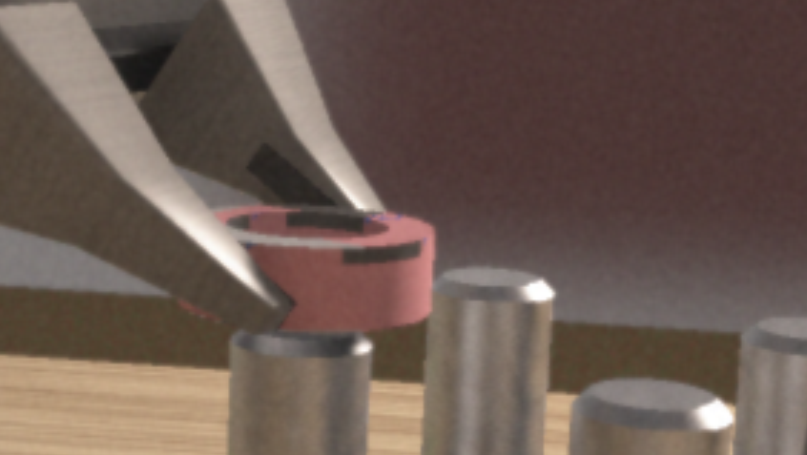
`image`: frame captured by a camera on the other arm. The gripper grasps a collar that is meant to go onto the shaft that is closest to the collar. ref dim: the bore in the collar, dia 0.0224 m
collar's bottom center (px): (304, 305)
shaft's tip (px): (301, 327)
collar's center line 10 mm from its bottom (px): (306, 234)
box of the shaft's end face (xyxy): [246, 316, 357, 340]
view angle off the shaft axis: 77.7°
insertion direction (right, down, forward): [-0.03, 0.98, 0.18]
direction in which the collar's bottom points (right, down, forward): [-0.03, 0.98, 0.18]
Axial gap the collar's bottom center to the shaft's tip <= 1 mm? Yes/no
no
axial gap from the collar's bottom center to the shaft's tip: 3.1 mm
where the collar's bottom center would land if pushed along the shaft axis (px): (303, 328)
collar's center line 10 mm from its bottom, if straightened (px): (306, 234)
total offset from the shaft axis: 0.2 mm
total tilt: 0.0°
